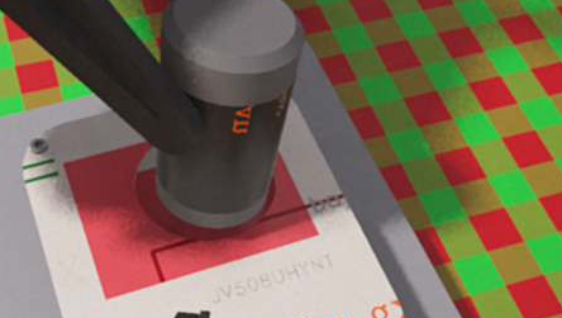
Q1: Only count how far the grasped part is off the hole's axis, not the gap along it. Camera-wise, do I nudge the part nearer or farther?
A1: farther

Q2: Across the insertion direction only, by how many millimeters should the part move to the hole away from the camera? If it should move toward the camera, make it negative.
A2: +6 mm

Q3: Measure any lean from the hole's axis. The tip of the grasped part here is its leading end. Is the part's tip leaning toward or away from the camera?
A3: It's leaning toward the camera.

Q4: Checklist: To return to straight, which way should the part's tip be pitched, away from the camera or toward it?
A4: The tip should be pitched 8° away from the camera.

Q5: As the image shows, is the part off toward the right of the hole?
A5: Yes

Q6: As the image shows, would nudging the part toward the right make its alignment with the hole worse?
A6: Yes

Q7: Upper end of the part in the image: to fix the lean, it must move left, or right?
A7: left

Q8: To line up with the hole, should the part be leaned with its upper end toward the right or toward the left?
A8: Its upper end should be leaned toward the left.

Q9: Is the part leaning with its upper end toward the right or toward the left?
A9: Its upper end is leaning toward the right.
